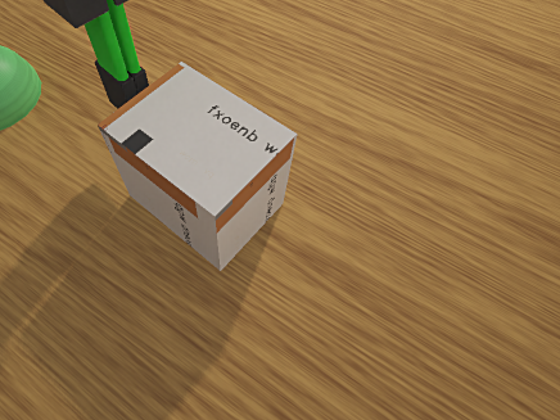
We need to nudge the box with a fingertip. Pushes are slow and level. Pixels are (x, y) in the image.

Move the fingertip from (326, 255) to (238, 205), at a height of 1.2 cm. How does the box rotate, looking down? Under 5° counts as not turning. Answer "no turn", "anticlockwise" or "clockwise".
no turn
